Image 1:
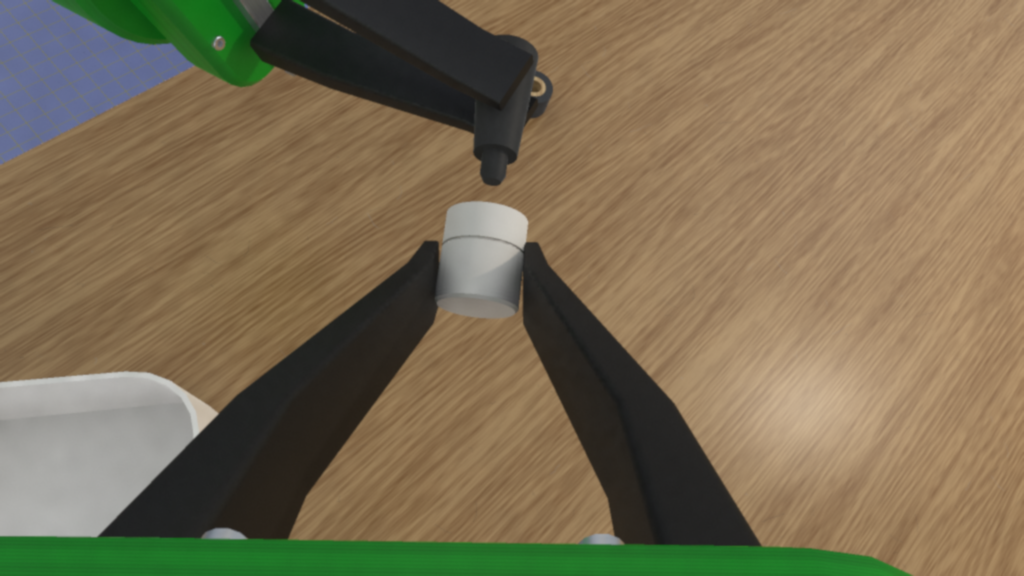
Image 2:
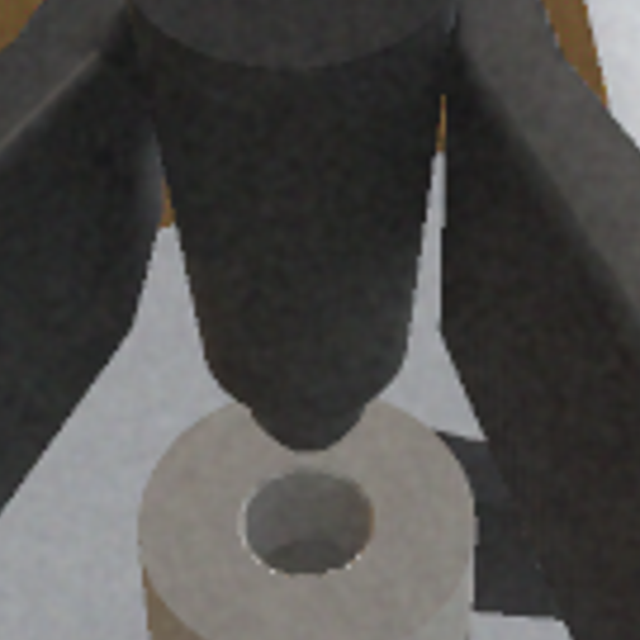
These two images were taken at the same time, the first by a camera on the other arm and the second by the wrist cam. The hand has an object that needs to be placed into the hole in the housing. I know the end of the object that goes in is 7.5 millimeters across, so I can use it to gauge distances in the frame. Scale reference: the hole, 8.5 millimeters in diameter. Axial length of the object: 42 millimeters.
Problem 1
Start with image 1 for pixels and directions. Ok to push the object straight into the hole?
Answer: Yes. It's lined up and straight, so slide it straight in.
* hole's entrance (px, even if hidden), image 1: (487,218)
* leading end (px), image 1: (491,181)
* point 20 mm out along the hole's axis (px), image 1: (495,154)
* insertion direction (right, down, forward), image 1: [-0.11, 0.95, -0.28]
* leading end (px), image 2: (308,420)
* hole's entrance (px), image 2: (306,520)
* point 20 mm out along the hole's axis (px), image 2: (300,333)
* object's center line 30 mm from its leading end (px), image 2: (296,97)
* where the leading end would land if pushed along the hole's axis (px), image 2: (311,520)
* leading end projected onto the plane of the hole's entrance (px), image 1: (487,218)
